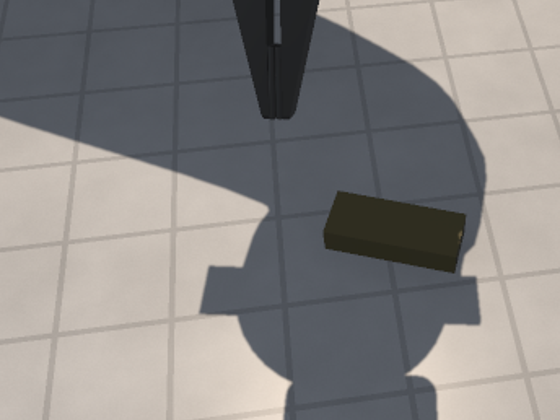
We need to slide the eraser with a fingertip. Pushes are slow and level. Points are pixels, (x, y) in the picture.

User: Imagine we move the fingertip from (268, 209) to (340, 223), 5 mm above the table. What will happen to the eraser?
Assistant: It slides along with almost no turn.
